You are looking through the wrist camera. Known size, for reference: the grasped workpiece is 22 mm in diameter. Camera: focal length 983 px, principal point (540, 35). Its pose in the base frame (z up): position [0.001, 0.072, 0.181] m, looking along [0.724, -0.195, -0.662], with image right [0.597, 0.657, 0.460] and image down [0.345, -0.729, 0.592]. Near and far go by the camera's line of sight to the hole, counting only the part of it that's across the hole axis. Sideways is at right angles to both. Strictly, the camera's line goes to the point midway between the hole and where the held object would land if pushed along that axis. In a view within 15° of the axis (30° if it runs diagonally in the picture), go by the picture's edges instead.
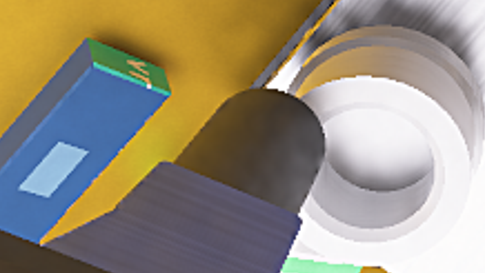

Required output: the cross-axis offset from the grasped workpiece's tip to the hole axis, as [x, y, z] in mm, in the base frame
[15.0, 6.8, 10.8]

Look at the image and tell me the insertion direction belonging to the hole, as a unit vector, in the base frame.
[0.58, 0.00, -0.81]

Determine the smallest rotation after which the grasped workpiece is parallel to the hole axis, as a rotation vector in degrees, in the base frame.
[0, 0, 0]

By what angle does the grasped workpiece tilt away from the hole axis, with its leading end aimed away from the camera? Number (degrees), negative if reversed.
0

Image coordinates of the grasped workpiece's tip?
(266, 142)

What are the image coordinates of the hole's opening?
(368, 174)

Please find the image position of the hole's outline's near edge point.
(395, 118)

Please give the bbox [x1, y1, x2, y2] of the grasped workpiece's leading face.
[207, 88, 325, 196]

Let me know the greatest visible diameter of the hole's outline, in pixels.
134

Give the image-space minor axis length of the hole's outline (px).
120

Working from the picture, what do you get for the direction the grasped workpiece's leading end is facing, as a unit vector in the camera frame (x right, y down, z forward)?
[-0.02, -0.28, 0.96]

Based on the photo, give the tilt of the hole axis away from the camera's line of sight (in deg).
26

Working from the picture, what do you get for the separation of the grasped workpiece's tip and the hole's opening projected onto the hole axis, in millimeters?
1.1

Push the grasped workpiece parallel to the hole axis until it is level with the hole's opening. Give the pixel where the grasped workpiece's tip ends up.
(268, 140)
